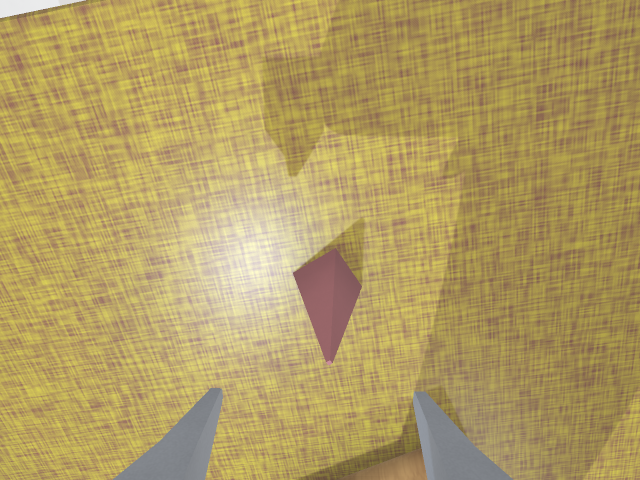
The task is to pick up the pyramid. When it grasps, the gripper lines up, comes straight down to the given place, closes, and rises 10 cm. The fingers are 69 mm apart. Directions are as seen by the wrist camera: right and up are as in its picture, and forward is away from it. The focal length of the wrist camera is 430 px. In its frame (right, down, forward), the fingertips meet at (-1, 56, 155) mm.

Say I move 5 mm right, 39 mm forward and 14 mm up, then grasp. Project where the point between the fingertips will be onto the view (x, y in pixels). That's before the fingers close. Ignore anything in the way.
(330, 332)

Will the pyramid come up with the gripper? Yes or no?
No
